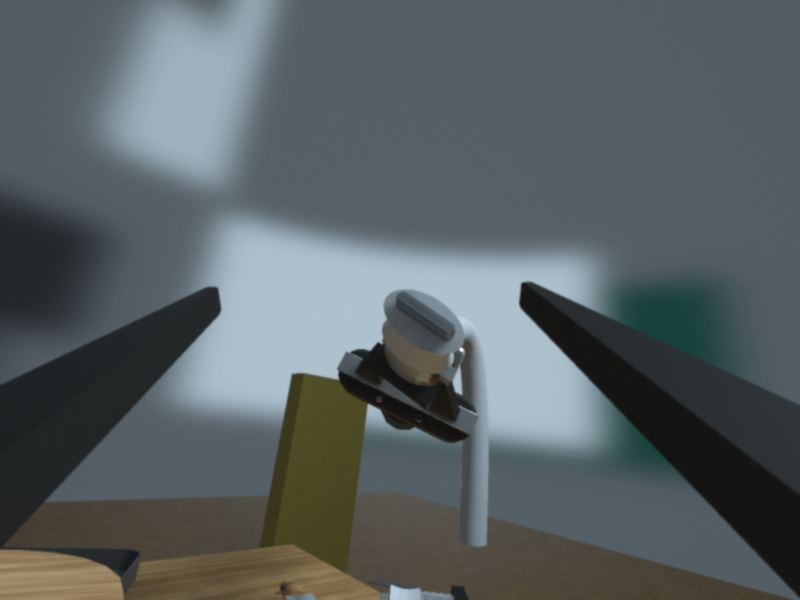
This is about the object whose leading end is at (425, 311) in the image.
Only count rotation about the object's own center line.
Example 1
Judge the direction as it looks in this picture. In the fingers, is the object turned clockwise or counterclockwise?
Clockwise
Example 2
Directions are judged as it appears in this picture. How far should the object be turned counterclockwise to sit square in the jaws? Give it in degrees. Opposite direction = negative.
11
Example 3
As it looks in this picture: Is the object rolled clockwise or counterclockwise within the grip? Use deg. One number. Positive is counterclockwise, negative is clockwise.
-11
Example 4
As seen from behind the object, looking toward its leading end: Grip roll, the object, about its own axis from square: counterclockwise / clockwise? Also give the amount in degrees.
Counterclockwise, 11°
